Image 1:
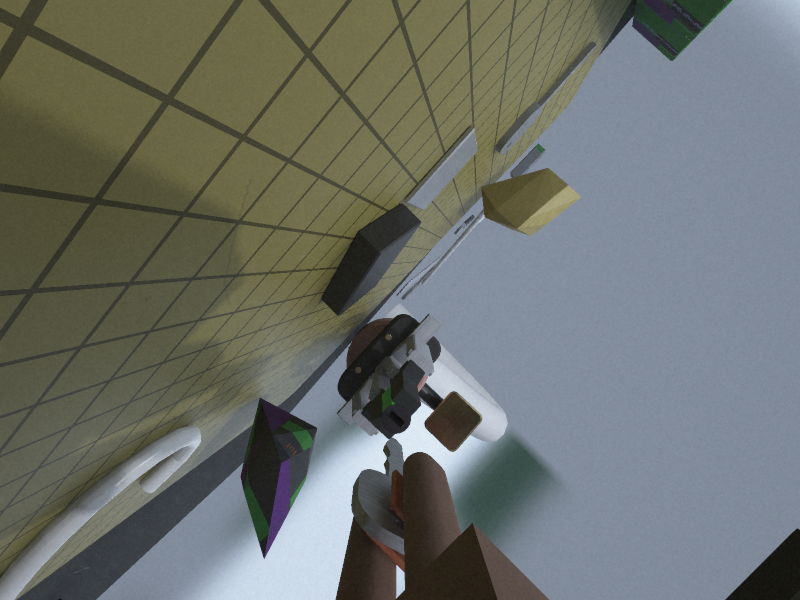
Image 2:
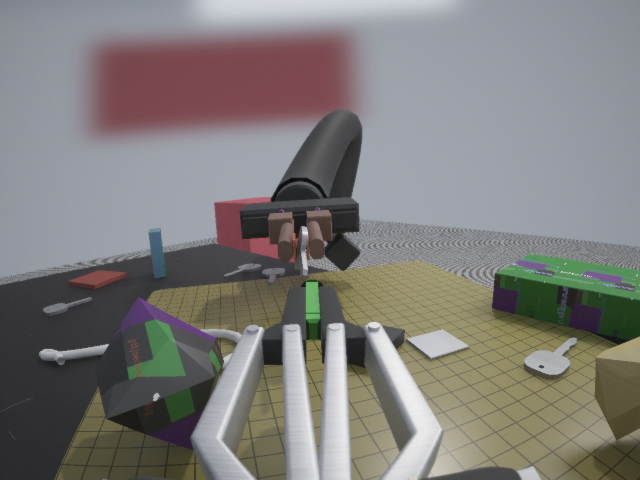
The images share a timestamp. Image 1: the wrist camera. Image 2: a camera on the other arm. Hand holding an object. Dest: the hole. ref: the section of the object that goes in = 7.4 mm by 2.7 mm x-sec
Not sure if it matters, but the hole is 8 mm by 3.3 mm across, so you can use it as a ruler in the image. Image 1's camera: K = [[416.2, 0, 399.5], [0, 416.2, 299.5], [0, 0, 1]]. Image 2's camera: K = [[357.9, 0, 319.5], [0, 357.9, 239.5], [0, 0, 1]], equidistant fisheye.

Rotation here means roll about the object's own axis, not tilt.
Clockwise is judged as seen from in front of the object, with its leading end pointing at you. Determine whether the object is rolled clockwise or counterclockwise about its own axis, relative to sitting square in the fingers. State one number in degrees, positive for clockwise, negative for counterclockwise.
+14
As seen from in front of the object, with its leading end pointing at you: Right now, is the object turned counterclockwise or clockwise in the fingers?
Clockwise
